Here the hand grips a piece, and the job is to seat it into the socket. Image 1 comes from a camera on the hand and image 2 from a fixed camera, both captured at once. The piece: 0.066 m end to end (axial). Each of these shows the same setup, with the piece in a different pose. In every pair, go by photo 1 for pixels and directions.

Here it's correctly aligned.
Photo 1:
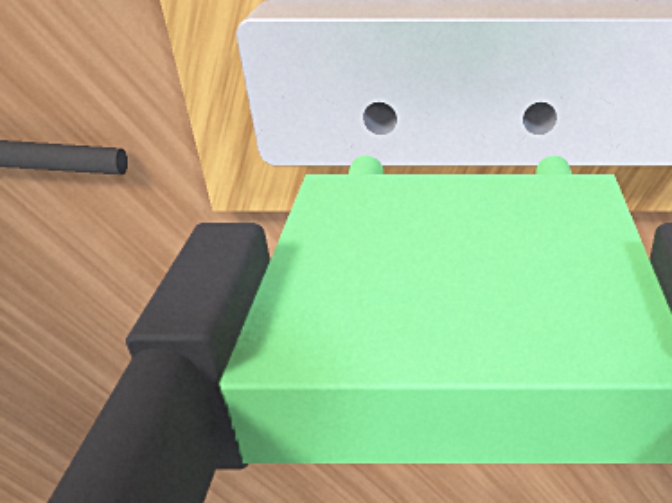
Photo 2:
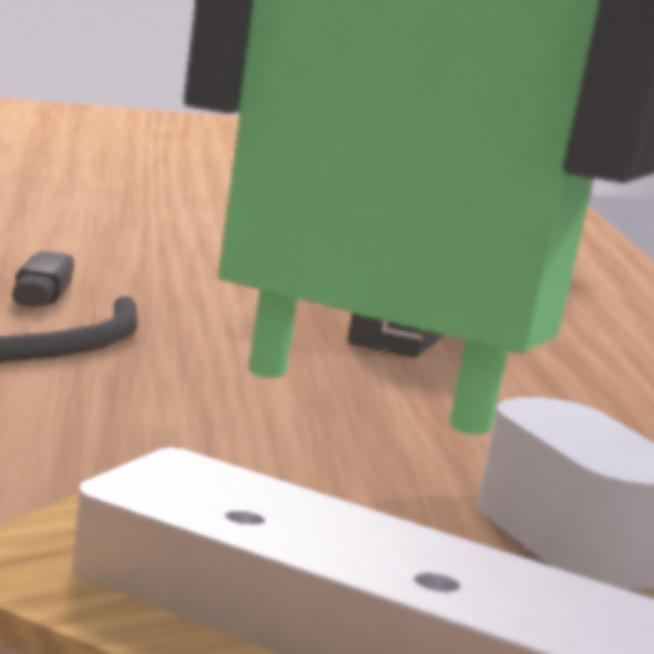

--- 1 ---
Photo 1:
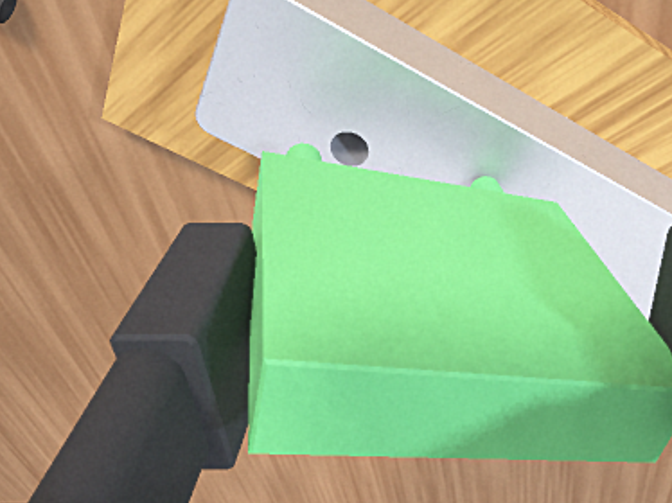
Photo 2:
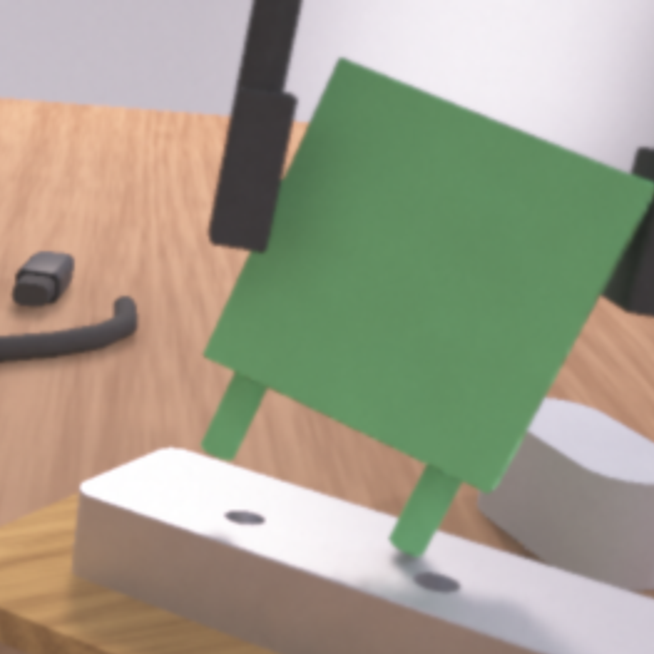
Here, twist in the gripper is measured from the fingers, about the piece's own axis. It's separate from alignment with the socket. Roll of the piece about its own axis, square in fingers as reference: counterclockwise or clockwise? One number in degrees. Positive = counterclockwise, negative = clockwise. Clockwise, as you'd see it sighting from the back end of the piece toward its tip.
-17

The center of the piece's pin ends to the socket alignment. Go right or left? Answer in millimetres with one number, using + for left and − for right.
-6.7

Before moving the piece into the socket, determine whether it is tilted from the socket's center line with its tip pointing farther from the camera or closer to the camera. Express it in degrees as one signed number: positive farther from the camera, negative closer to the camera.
11

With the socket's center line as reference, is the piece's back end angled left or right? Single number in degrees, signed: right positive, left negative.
15

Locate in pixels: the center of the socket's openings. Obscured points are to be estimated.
x=429, y=190

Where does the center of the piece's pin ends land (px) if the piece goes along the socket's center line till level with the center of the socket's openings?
x=401, y=160

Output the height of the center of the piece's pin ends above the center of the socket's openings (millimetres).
5.2

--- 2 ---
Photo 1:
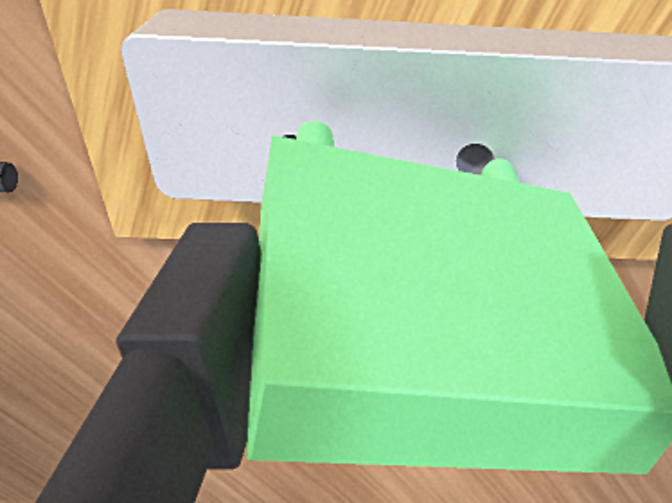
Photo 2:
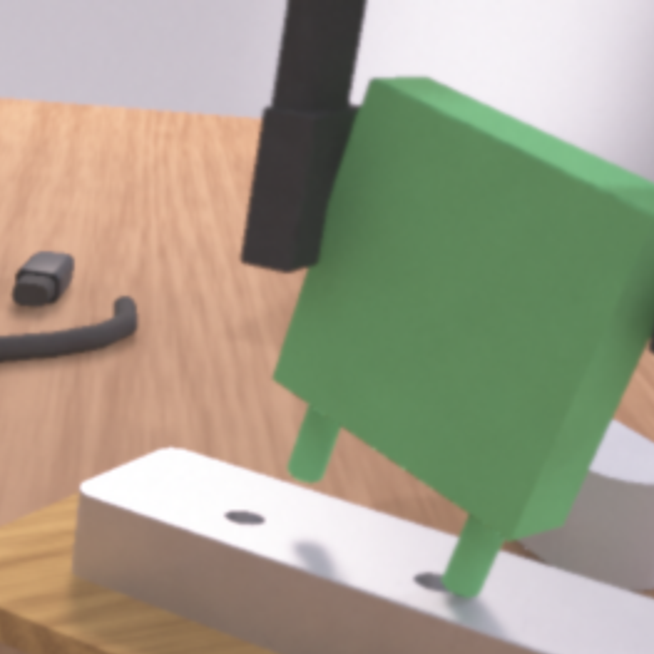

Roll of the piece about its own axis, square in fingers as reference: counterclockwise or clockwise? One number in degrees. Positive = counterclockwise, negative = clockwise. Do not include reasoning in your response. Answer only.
-18

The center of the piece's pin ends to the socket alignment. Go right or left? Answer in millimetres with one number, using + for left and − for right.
4.7

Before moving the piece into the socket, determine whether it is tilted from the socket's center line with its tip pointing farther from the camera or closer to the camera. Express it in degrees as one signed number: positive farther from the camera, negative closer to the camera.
-1

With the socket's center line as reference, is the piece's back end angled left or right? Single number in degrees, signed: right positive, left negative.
11

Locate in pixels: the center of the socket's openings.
x=384, y=157

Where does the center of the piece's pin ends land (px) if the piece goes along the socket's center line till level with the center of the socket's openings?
x=411, y=144

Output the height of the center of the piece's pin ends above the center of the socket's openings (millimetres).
4.4
